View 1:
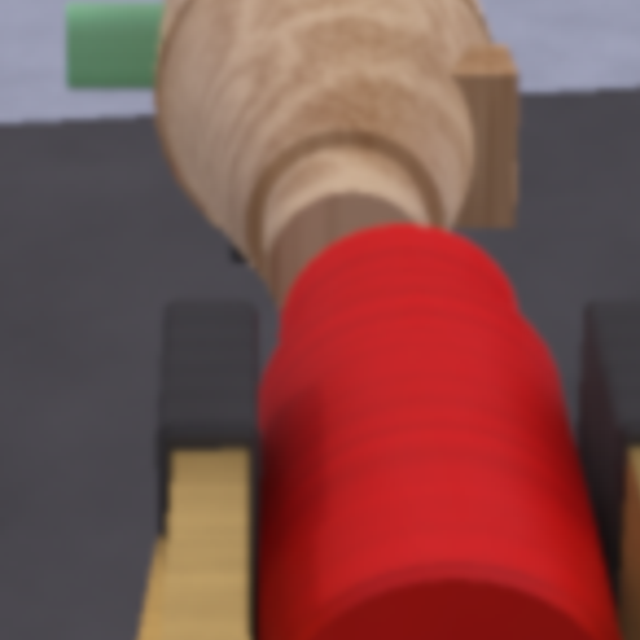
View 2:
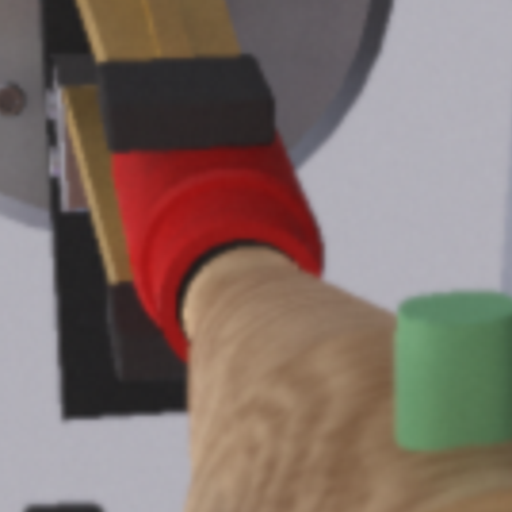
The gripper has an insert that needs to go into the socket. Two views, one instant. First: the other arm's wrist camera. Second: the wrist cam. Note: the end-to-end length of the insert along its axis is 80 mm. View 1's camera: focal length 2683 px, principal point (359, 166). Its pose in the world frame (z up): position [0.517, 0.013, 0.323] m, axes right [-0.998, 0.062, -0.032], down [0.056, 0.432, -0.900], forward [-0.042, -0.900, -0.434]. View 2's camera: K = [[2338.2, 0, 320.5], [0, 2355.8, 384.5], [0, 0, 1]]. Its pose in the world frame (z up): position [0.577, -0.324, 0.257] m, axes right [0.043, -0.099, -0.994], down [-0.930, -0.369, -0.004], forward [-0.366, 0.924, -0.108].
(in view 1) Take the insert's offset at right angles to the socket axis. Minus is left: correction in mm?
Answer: 2.6 mm

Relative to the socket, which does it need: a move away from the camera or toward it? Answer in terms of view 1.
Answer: away

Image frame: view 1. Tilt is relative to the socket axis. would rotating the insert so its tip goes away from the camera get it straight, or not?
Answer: yes

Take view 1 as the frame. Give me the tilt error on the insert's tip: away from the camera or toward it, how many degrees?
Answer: Toward the camera, 6°

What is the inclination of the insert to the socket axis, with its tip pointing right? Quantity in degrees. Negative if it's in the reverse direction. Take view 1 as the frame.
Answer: 1
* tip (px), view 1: (350, 268)
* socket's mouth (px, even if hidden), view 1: (399, 333)
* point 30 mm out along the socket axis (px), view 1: (376, 145)
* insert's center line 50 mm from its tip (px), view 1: (324, 69)
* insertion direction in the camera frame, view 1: [0.04, 0.39, -0.92]
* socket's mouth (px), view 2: (242, 303)
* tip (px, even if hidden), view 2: (246, 307)
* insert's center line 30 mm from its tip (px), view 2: (337, 450)
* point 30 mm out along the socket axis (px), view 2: (287, 443)
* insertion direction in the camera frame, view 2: [-0.14, -0.39, 0.91]
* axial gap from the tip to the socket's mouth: 8.1 mm
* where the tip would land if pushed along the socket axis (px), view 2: (235, 274)
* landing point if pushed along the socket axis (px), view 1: (355, 325)
